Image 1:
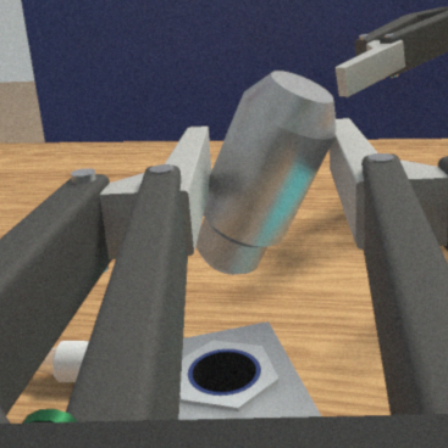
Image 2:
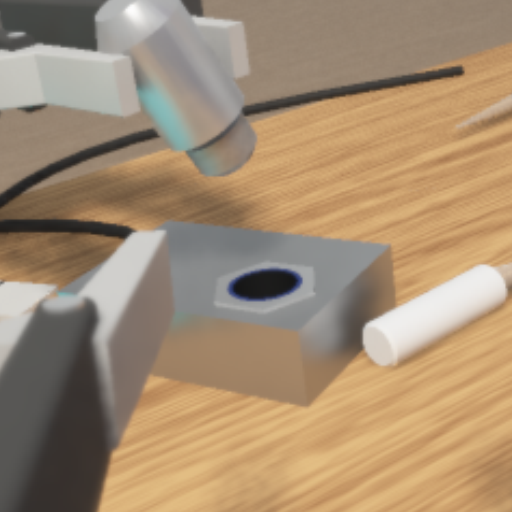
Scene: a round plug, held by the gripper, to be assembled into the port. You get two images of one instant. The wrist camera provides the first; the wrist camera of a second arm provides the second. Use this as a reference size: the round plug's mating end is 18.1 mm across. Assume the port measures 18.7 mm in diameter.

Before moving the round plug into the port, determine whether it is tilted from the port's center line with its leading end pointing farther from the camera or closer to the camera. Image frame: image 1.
Farther
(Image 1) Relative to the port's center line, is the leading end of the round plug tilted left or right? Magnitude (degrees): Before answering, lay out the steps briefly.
Leading end at [223, 258]
50 mm back along its center line: [299, 93]
If it were straight, that would be at [208, 72]
The difference has a component of 86.7 px right
At about 4.23 px/mm, that's 86.7 / 4.23 = 20.5 mm
Its tail end leans asin(20.5 / 50) = 24° that way, so its leading end points left
So: 24° left
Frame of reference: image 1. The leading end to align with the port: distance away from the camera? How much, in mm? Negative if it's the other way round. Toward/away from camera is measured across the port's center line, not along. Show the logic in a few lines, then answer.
Image 1: leading end at [223, 258], port at [224, 371]
Image 2: leading end at [233, 160], port at [264, 284]
Let g be the gap along the axis, d the offset away from image 1's camera, and s the offset to the right in image 1
s ≈ 2.4 mm
In image 1 it looks 28.1 mm out along the axis: 0.8 g + 0.6 d = 28.1
In image 2 it looks 34.0 mm out along the axis: 0.91 g - 0.3 d - 0.3 s = 34.0
Solving: g = 37.2 mm, d = -2.8 mm
So: 2.8
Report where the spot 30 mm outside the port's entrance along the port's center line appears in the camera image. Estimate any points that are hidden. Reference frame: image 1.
[216, 278]
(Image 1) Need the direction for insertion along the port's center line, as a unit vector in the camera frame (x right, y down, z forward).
[0.07, 0.95, 0.31]
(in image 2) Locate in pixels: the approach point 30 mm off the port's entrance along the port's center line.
[250, 184]
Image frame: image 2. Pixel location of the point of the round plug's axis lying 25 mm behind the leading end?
[182, 87]
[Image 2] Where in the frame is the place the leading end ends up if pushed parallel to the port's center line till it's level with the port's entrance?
[251, 285]
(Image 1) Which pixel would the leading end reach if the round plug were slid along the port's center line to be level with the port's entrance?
[233, 376]
